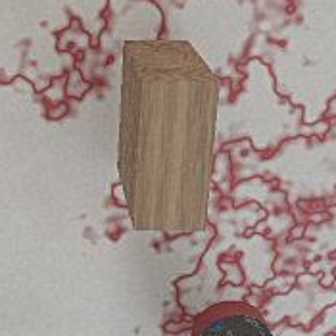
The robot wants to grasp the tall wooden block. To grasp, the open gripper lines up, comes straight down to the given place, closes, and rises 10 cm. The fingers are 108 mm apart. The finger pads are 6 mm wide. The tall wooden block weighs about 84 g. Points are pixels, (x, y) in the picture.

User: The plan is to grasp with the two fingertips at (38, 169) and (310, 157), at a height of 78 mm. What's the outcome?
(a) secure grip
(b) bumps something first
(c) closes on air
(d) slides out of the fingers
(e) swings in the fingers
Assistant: c
